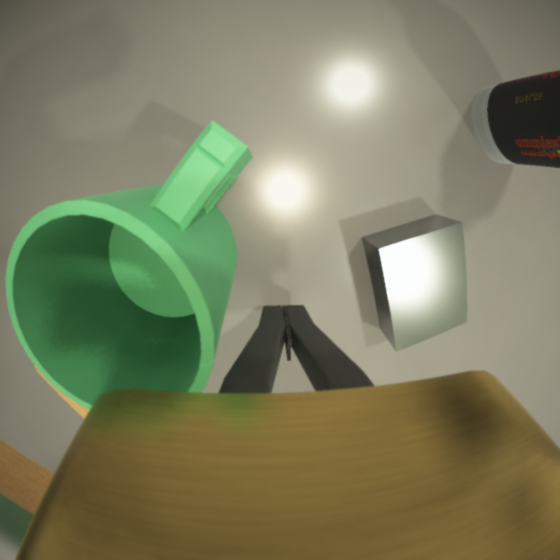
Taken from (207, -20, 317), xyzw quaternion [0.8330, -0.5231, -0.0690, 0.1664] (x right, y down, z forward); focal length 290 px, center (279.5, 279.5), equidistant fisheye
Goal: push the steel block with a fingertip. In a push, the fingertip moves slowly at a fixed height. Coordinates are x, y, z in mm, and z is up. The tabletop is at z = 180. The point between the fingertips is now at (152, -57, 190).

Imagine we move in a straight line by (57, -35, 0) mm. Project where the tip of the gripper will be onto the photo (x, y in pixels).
(399, 243)

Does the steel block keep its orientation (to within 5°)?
No
